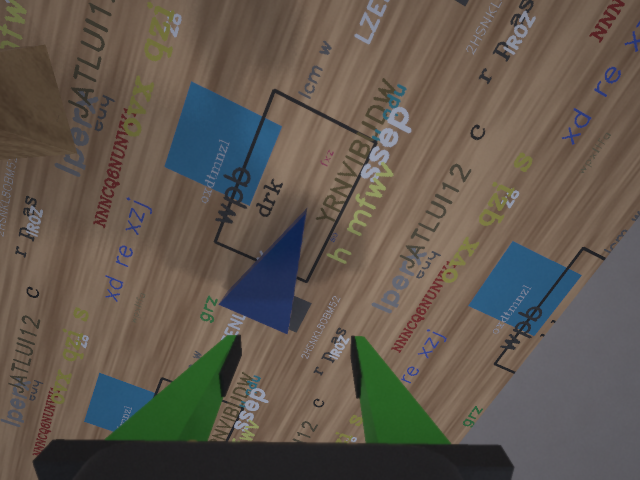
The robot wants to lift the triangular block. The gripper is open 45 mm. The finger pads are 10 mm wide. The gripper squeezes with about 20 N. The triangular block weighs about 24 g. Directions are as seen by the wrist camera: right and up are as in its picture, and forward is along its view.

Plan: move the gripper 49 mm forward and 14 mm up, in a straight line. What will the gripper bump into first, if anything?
The triangular block

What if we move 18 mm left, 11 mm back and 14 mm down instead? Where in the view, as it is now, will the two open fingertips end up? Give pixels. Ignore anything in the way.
(186, 390) and (305, 392)

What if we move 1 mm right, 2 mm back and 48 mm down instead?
(241, 464) and (352, 465)
